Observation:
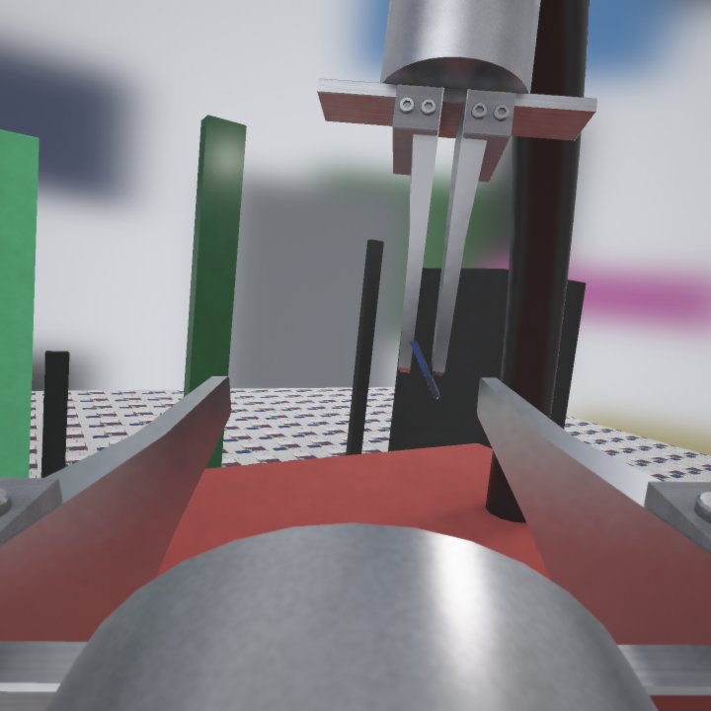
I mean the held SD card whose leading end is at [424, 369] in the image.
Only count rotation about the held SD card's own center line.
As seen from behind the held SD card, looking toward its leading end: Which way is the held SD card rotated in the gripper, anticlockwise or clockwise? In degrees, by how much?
Clockwise, 30 degrees

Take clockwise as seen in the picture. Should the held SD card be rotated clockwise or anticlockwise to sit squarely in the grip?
Clockwise

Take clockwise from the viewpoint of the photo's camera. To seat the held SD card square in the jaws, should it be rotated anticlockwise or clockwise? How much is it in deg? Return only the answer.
Clockwise, 30 degrees

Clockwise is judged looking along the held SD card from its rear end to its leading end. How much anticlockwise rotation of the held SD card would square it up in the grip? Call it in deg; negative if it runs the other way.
30
